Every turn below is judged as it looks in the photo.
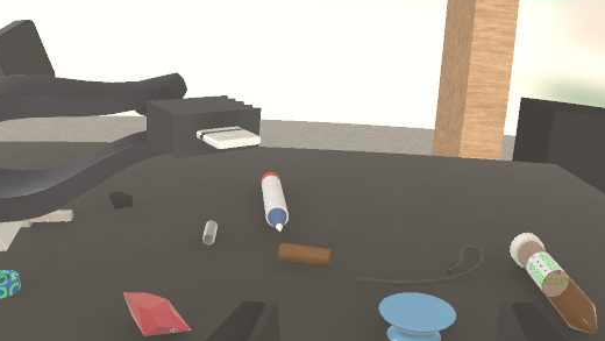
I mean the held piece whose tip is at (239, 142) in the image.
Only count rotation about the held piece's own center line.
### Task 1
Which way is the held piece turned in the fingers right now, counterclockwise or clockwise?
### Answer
clockwise

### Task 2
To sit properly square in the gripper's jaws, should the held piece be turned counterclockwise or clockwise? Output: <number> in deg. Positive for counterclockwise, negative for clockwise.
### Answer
+24.5
